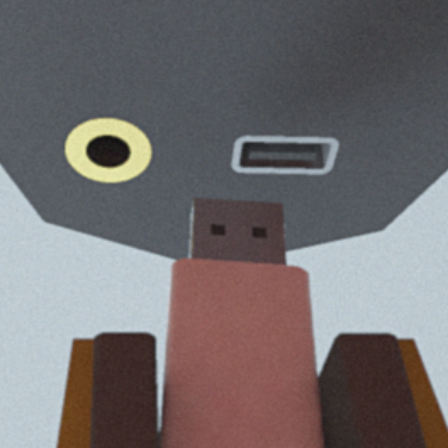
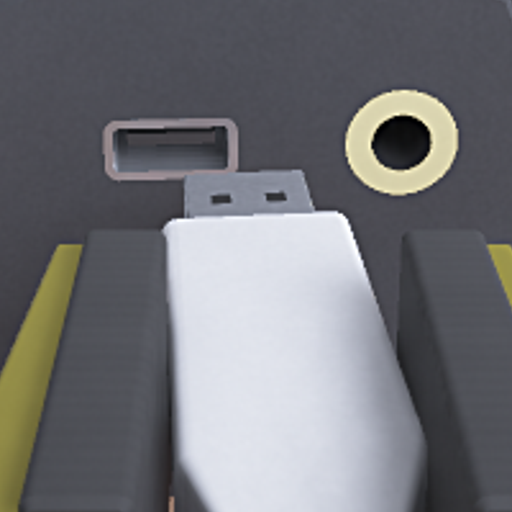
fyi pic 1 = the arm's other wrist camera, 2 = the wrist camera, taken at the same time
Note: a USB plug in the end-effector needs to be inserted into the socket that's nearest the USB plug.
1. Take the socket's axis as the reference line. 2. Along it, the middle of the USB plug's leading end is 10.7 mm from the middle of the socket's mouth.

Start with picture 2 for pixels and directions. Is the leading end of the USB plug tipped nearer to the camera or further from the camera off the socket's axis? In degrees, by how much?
0°

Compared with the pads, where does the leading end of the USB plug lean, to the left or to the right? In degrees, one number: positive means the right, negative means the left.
-5

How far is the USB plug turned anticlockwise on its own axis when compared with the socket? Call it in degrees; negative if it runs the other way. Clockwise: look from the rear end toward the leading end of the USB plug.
-1

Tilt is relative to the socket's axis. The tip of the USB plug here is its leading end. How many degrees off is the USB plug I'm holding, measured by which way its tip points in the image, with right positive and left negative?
-3°

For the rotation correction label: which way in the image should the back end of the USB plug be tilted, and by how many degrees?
Left, 3°

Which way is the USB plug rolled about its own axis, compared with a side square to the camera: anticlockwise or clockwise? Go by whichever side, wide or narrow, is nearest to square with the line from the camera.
Clockwise

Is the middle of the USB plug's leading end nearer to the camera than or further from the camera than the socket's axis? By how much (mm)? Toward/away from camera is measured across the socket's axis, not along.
Nearer, 0.2 mm
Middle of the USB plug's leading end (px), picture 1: (236, 210)
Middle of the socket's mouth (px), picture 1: (284, 155)
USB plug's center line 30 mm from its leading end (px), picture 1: (237, 411)
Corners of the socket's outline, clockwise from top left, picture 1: (242, 141), (332, 142), (324, 169), (238, 167)
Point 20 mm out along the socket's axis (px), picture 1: (298, 264)
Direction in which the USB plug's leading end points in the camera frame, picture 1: [0.09, -0.79, 0.61]
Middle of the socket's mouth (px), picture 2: (171, 149)
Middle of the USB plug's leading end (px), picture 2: (243, 191)
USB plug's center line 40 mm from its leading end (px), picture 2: (296, 467)
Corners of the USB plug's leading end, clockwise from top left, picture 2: (183, 173), (302, 168), (301, 209), (183, 214)
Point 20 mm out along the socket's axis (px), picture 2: (168, 243)
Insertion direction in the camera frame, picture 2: [-0.04, -0.28, 0.96]
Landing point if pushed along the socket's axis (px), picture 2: (238, 145)
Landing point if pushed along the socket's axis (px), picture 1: (232, 155)
